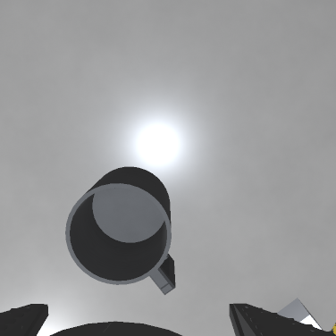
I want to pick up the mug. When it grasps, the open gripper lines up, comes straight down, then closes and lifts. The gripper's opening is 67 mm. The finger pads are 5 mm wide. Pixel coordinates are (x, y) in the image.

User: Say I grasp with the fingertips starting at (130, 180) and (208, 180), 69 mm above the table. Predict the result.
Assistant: A finger hits the mug on the way in.
